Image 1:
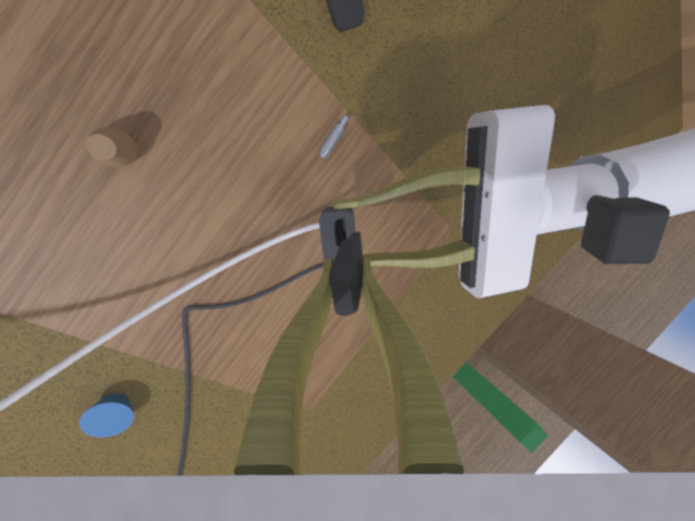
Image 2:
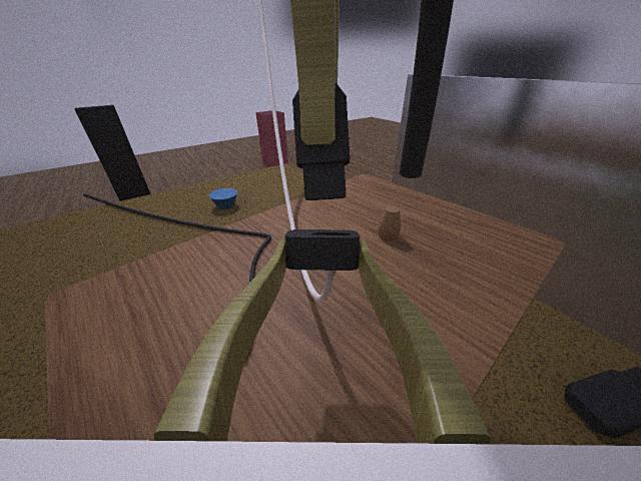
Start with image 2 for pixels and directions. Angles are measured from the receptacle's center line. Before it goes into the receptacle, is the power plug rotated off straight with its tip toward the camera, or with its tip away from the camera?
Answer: It's rotated with its tip toward the camera.
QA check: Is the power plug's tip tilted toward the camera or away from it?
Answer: The tip is tilted 9° toward the camera.
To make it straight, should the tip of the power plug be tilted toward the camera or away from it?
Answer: The tip should be tilted 9° away from the camera.
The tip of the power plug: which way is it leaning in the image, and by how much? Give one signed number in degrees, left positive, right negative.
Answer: -4°
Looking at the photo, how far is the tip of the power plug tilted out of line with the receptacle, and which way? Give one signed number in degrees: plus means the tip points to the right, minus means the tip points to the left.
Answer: 4°
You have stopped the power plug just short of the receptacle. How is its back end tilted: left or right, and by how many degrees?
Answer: Left, 4°
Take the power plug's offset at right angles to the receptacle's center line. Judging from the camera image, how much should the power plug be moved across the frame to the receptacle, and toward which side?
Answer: 3.4 mm toward the right
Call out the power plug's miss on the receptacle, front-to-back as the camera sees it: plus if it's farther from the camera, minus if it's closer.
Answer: -10.3 mm
